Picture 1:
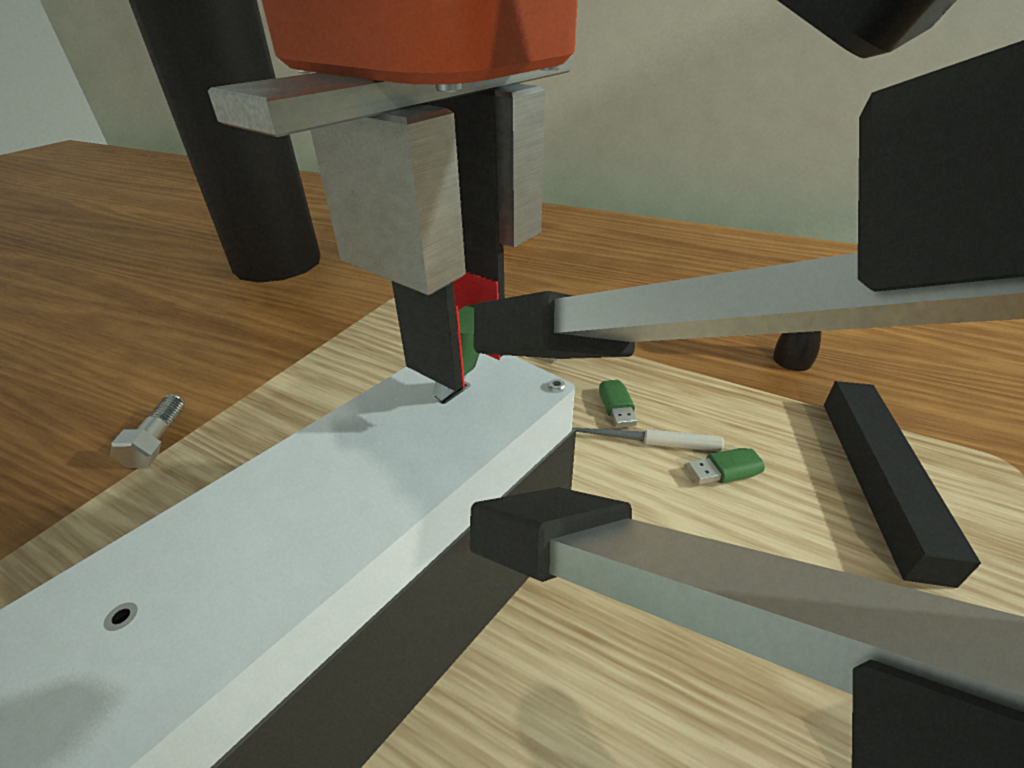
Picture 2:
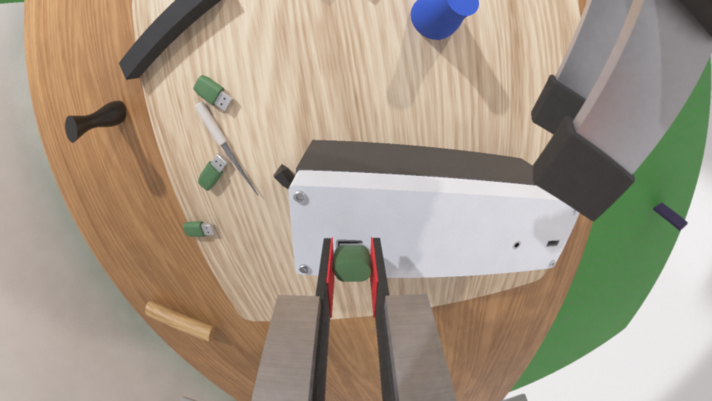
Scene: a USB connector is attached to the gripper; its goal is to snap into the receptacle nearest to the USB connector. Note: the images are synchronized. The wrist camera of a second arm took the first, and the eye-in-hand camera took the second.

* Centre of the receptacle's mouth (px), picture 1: (451, 390)
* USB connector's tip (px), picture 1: (448, 388)
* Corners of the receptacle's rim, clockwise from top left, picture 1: (434, 396), (458, 380), (468, 385), (443, 402)
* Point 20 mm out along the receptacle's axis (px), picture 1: (445, 344)
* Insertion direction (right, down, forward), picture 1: [0.01, 0.79, 0.61]
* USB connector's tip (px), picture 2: (351, 247)
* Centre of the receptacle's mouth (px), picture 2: (349, 245)
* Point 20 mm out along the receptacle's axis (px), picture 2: (348, 270)
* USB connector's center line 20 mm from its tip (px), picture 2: (352, 259)
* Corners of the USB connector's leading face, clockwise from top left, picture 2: (339, 243), (362, 243), (362, 251), (340, 251)
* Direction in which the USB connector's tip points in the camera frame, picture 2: [-0.03, -0.10, 0.99]
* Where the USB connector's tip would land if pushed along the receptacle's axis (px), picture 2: (351, 245)
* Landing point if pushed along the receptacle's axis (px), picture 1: (448, 392)

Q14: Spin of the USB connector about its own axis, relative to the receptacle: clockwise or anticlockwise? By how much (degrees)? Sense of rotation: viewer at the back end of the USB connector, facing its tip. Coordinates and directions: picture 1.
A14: 3° anticlockwise

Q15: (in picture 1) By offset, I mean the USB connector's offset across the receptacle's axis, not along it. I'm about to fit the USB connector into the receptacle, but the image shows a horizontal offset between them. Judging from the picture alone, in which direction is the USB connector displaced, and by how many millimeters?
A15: Left, 1.0 mm.

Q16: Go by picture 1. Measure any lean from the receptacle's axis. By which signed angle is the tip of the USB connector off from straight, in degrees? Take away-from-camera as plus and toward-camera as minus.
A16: +17°

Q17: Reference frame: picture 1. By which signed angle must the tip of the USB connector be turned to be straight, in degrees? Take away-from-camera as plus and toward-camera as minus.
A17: -17°

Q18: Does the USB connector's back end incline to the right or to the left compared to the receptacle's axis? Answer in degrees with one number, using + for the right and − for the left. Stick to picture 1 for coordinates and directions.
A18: 14

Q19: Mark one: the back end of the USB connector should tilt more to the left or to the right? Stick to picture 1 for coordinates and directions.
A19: left
